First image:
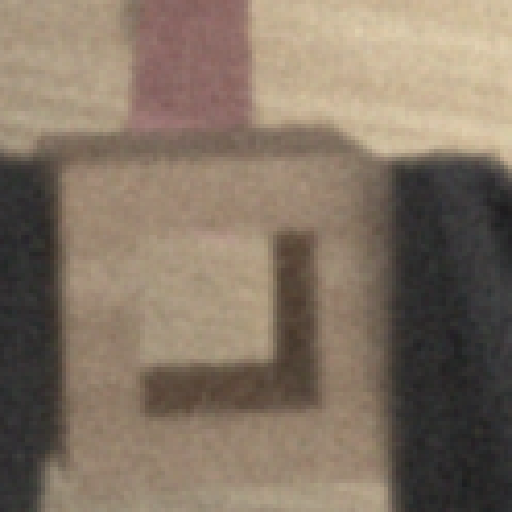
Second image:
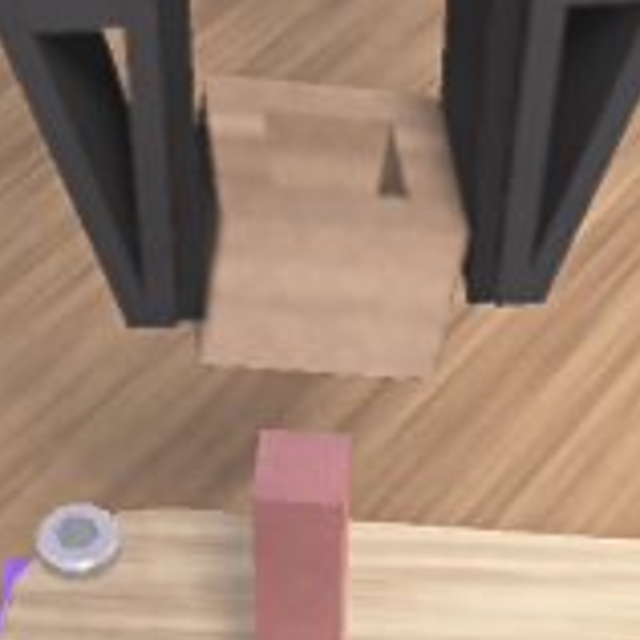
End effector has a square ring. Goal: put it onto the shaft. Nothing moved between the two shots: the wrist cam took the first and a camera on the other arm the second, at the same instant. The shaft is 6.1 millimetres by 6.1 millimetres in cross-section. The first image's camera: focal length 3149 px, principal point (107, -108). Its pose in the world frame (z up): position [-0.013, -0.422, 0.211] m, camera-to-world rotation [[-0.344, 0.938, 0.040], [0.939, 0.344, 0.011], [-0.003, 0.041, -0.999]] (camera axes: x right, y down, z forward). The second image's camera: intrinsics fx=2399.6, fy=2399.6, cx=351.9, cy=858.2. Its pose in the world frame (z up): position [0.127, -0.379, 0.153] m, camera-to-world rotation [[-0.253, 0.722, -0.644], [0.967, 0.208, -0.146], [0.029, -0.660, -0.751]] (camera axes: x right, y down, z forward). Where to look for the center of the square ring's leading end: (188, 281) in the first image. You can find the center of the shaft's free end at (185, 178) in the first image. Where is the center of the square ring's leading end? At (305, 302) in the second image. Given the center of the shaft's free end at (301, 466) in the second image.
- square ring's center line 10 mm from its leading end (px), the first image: (227, 321)
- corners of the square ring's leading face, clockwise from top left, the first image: (32, 133), (337, 121), (342, 425), (38, 441)
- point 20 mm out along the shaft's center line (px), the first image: (182, 314)
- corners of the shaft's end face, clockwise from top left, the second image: (260, 428), (350, 434), (343, 504), (251, 498)
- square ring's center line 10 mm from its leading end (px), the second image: (332, 161)
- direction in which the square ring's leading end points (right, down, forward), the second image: [-0.17, 0.65, 0.74]
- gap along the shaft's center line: 15 mm
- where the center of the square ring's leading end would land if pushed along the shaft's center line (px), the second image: (305, 466)
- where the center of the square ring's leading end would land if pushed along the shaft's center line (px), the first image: (191, 179)
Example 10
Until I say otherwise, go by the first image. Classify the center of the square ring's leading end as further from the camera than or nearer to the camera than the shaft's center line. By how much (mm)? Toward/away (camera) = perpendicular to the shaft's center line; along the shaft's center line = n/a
0 mm
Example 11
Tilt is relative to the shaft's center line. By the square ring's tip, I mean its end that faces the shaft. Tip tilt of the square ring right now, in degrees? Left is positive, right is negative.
+10°
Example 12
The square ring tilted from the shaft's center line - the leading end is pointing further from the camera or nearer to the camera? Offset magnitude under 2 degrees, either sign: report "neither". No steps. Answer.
further
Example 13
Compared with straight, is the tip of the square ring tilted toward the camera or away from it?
The tip is tilted 10° away from the camera.
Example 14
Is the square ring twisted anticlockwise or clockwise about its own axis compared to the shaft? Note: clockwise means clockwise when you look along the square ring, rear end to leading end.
anticlockwise
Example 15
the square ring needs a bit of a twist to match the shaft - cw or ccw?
cw
